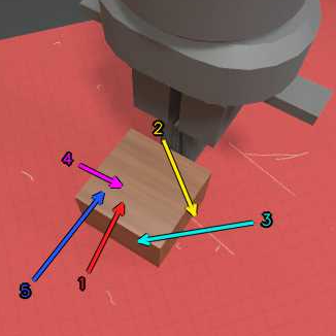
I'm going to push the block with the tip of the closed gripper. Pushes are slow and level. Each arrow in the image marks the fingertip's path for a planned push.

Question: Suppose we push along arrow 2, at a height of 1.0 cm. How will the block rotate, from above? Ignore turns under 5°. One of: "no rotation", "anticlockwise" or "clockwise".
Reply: clockwise
